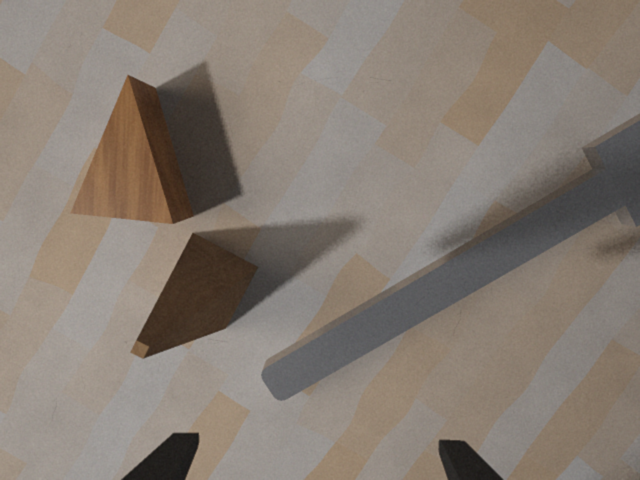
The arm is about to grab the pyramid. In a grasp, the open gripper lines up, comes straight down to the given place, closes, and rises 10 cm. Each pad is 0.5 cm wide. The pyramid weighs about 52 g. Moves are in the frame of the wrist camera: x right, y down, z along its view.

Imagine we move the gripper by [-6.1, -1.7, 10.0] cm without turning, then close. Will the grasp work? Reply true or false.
false

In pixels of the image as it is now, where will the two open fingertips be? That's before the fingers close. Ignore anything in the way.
[135, 332] and [283, 336]
